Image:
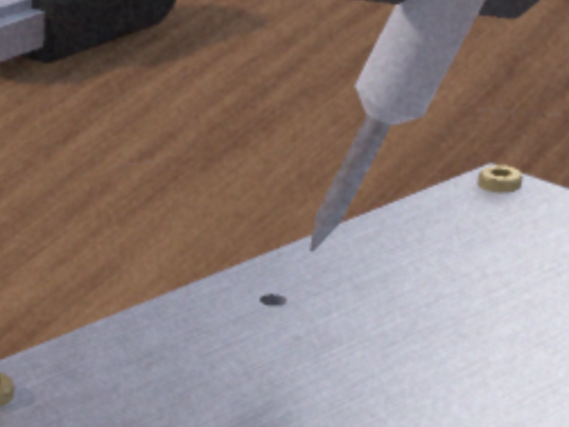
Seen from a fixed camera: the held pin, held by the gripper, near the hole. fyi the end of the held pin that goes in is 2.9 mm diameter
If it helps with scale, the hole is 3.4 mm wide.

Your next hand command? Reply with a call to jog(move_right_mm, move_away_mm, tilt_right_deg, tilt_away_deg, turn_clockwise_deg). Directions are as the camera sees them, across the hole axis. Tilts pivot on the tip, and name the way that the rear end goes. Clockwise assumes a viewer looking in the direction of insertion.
jog(-3.8, 6.0, -19, -1, 0)
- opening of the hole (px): (273, 300)
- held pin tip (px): (311, 251)
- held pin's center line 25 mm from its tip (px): (414, 52)
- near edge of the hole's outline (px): (272, 306)
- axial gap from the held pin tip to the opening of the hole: 9.6 mm
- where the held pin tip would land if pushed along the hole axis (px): (302, 324)
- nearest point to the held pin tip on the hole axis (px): (280, 228)
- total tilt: 19°
